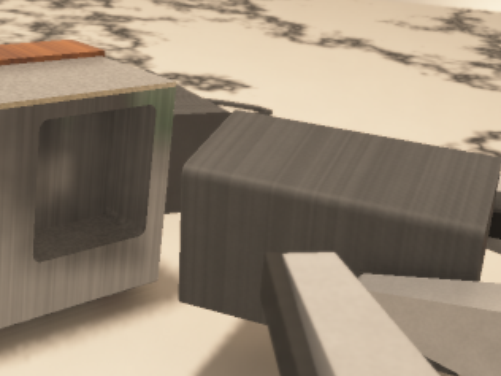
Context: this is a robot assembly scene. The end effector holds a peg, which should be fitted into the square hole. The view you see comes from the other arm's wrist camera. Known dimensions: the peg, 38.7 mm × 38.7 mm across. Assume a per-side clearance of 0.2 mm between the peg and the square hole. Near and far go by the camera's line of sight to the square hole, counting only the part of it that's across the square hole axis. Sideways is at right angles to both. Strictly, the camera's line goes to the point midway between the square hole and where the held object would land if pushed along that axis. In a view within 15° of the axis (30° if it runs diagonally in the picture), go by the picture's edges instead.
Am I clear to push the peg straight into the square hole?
Not yet. Swing the peg's tail end 11.9 degrees toward the bottom of the picture and 22.0 degrees toward the viewer, pivoting on its leading end. Turn it 9.5 degrees clockwise, as seen from its tail end. Shift the peg 7.6 mm toward the bottom of the picture and 12.1 mm toward the viewer. Then slide it straight in.
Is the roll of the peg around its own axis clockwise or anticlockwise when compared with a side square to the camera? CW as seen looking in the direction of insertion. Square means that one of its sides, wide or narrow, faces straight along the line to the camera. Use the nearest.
Anticlockwise
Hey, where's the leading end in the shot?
(208, 203)
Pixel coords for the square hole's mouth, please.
(96, 181)
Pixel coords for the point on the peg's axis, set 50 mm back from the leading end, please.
(406, 247)
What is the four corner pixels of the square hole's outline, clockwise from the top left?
(39, 120), (156, 103), (145, 234), (32, 264)
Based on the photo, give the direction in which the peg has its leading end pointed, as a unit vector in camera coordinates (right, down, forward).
[-0.91, -0.18, 0.37]
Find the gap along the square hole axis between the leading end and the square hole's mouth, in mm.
28.6 mm
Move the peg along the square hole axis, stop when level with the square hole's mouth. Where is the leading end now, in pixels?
(137, 170)
